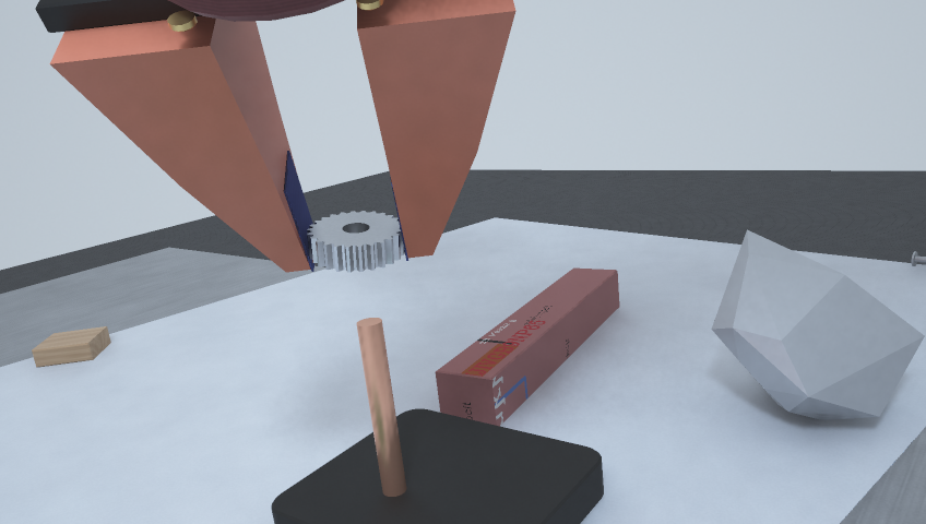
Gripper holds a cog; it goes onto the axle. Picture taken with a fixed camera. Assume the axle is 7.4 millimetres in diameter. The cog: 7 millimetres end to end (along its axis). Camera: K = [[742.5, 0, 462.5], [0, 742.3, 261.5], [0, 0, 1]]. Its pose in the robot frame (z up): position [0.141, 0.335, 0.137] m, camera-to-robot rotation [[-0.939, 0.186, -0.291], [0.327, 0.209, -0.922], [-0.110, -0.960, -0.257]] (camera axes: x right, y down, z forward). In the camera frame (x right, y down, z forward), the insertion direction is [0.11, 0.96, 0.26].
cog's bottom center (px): (357, 251)
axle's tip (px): (369, 321)
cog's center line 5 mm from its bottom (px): (356, 235)
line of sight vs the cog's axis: 66°
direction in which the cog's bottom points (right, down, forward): [0.00, 0.91, 0.42]
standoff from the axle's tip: 21 mm
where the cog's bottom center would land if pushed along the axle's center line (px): (368, 321)
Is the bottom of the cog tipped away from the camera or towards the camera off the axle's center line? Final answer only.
away
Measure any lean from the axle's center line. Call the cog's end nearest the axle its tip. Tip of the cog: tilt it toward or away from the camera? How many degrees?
Toward, 11°
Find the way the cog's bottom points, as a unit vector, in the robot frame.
[0.04, -0.20, -0.98]
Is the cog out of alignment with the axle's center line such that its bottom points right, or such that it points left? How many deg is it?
4° left
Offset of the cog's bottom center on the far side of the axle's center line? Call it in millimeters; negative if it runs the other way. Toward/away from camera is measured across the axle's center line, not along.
1
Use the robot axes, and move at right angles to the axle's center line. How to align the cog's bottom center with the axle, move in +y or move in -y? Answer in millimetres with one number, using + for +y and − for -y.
1
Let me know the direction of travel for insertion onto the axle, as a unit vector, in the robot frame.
[0.00, 0.00, -1.00]
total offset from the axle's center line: 1 mm
